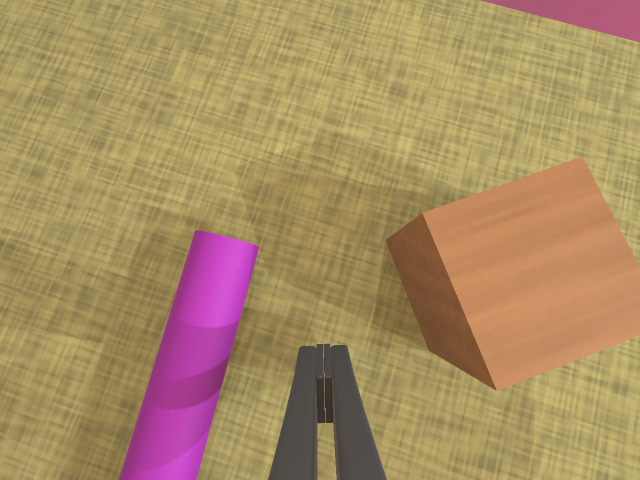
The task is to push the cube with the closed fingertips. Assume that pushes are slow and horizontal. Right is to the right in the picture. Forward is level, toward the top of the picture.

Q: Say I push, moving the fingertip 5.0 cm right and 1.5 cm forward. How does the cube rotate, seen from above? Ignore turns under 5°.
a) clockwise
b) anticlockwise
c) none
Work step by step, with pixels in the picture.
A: The push goes from [323, 363] to [449, 323].
In the picture, it goes mostly right.
The center of mass is at [491, 271]. Projected to the push's height, it's at [467, 273].
The push's line passes below the center of mass.
Pushing right, below the center of mass, turns it counterclockwise.
Answer: b

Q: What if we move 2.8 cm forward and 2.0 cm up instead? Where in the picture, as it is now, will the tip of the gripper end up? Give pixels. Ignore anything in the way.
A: [324, 290]
